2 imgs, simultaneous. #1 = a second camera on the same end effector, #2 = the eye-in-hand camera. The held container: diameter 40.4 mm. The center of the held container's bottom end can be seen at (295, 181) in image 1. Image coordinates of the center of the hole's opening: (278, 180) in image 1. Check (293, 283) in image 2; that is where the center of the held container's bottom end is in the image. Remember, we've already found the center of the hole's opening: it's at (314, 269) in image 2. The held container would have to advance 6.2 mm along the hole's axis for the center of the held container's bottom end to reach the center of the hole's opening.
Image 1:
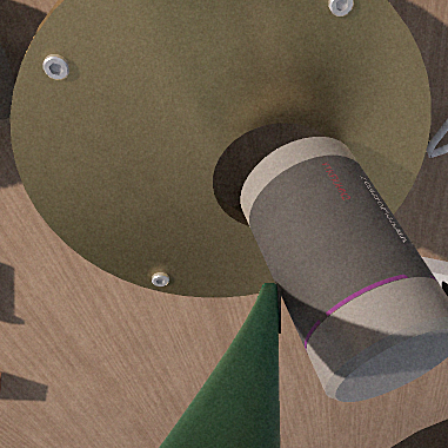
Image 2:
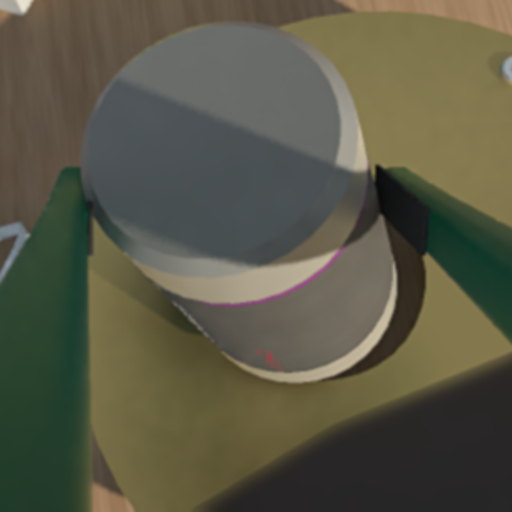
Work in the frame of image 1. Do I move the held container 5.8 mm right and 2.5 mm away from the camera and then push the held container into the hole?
No. That move goes the wrong way. Swing the held container's tail end 10° left and 11° toward the camera, pivoting on its leading end. Shift the held container 5.8 mm left and 2.5 mm away from the camera. Then slide it straight in.
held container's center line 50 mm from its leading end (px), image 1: (364, 304)
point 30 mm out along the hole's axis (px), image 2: (328, 241)
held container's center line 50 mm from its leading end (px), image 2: (239, 190)
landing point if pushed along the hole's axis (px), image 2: (291, 288)
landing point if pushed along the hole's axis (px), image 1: (292, 170)
